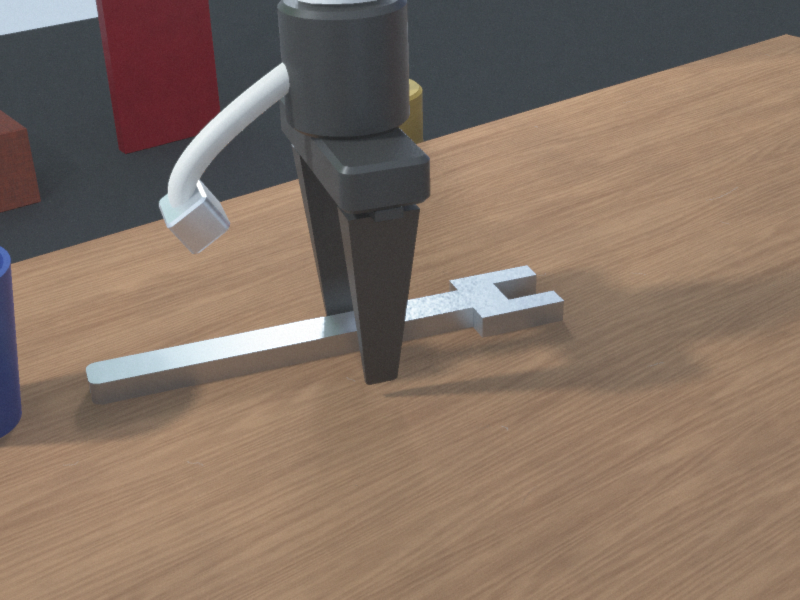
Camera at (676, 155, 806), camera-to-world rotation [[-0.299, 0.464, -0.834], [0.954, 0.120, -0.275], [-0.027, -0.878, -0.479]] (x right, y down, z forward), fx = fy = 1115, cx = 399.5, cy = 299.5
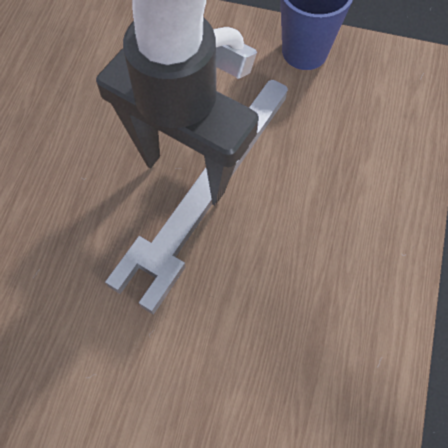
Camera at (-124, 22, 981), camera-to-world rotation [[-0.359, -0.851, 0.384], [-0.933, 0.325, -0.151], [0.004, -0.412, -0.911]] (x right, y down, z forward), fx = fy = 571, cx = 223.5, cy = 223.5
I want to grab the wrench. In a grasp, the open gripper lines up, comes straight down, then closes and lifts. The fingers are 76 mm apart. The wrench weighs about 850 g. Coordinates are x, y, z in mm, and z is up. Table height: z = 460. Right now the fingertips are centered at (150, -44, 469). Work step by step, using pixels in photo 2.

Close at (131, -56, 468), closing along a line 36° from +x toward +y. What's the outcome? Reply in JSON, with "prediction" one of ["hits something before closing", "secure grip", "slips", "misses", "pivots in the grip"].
Open fingertips: (172, 175) and (235, 211)
Their height above the table: 8 mm
Way in: clear.
The fingers overlap it by 6 mm from their tips.
Width at the pads: 23 mm
Once gripped, the pads press on it head-on.
Weight: about 850 g
Center of mass: (203, 193), 1 mm horizontally from the middle of where it's gripped
The pads can hold that.
Answer: {"prediction": "secure grip"}
